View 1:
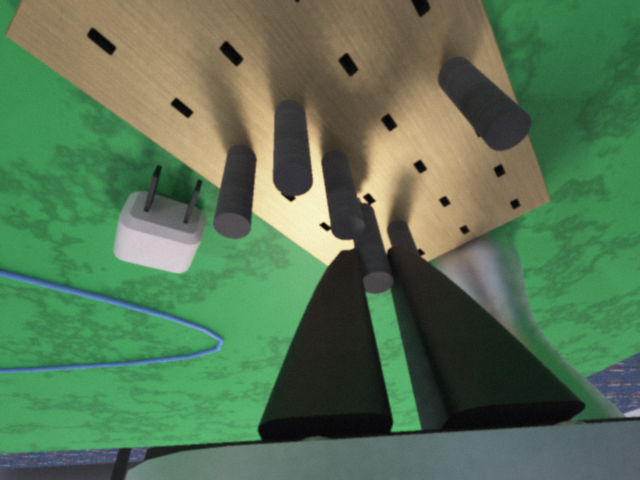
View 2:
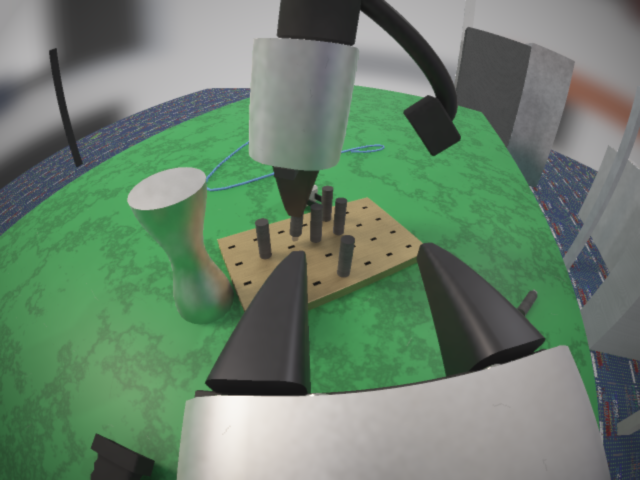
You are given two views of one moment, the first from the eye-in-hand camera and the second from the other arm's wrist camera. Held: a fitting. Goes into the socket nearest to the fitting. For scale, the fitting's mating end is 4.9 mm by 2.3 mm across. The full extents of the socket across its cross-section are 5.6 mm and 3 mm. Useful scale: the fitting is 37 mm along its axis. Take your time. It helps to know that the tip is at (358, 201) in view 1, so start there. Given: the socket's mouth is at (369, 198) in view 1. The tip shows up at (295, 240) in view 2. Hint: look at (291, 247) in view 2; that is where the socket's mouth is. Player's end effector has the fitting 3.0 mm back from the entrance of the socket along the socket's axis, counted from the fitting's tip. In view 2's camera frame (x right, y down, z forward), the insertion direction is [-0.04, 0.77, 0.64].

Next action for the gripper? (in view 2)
Swing the fitting's back end 5° left, pivoting on its tip. Twist it 12° counterclockwise, as seen from its back end. Shift the fitting 2.9 mm left and 3.9 mm toward the camera. Then push it straight in.
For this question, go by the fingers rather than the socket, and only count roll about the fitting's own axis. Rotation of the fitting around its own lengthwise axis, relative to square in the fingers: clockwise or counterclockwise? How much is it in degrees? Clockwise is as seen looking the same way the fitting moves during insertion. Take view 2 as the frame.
counterclockwise, 25°
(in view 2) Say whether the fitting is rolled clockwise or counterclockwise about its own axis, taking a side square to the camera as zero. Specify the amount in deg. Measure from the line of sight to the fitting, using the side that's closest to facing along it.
Unclear from this view: somewhere between 15° clockwise and 39° counterclockwise. A closer look or another angle would help.
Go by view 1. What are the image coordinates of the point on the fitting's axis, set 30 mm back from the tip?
(372, 263)
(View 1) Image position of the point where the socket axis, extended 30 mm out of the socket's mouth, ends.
(388, 263)
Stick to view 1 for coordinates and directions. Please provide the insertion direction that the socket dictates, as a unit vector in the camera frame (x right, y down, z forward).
[-0.08, -0.73, 0.68]
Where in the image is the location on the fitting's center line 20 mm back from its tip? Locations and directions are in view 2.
(296, 219)
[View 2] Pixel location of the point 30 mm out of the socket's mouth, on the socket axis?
(290, 214)
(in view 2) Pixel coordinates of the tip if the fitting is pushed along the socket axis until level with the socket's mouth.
(295, 243)
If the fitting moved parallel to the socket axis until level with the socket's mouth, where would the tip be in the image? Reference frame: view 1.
(357, 196)
